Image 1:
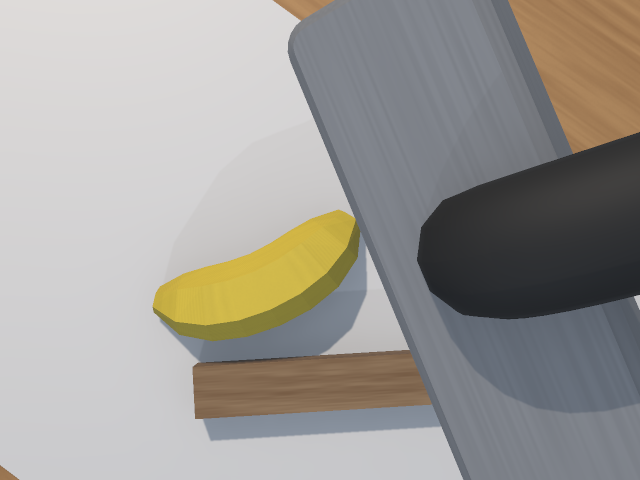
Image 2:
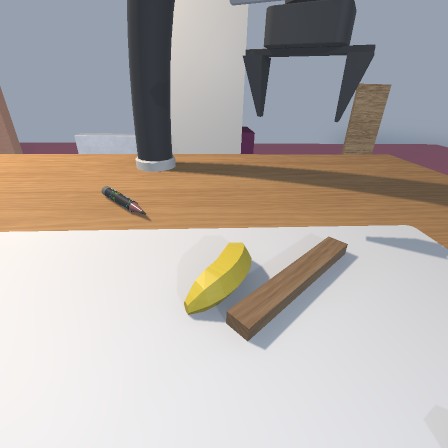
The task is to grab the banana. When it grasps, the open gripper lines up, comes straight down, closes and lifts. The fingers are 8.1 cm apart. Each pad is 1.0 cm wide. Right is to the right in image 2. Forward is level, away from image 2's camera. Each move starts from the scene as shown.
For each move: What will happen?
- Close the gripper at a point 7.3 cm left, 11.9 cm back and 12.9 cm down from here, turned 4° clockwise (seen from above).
A finger hits the bar on the way in.
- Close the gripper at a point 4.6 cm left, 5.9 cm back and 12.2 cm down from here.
The fingers miss it, and close on air.
